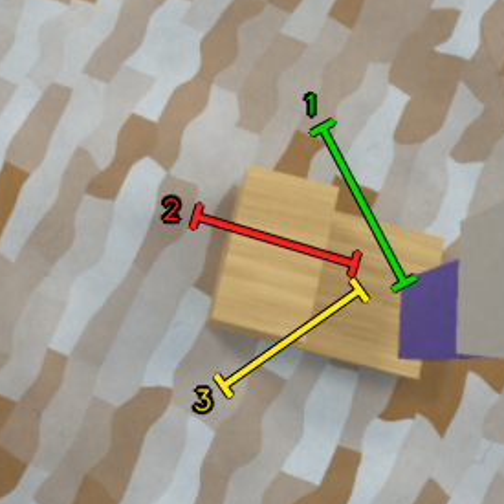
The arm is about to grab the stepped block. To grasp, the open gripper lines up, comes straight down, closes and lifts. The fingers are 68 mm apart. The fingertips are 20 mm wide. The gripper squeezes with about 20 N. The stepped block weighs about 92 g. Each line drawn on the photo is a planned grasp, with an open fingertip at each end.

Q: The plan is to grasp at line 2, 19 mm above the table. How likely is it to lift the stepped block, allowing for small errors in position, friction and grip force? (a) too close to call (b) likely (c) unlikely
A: b
